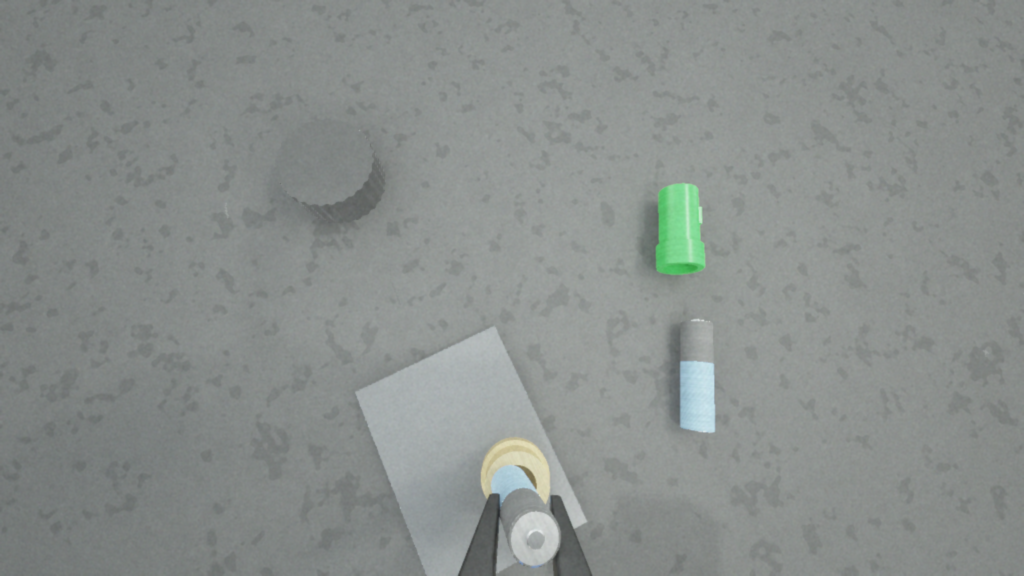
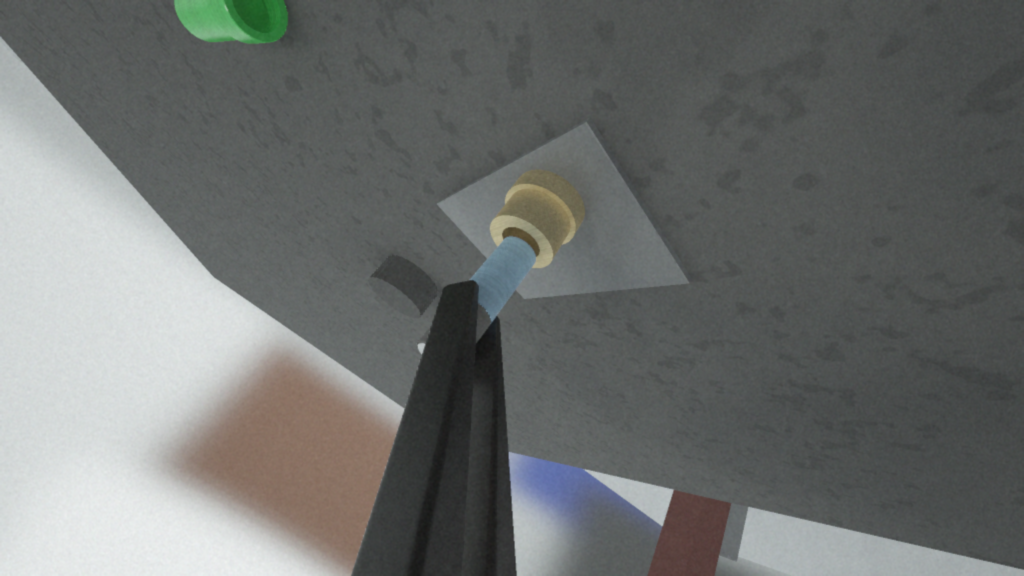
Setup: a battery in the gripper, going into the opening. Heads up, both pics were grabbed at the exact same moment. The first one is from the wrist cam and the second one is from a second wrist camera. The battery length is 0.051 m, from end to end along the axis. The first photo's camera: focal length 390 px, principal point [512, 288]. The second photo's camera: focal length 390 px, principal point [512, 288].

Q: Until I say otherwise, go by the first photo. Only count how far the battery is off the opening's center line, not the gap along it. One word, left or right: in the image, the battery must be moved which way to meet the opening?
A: right
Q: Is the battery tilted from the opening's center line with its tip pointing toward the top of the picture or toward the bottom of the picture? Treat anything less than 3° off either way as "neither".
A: neither
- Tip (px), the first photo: [509, 484]
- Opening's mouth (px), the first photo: [517, 485]
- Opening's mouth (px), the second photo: [520, 243]
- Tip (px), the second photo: [519, 251]
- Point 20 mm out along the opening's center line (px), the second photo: [492, 284]
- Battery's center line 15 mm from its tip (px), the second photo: [497, 279]
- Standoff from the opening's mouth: 1 mm
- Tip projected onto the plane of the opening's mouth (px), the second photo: [521, 249]
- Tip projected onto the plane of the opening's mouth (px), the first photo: [509, 483]
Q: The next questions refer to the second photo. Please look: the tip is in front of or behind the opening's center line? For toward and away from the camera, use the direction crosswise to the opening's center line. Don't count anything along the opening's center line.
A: Behind
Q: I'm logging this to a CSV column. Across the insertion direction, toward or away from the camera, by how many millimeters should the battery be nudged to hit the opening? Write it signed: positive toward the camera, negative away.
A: 3
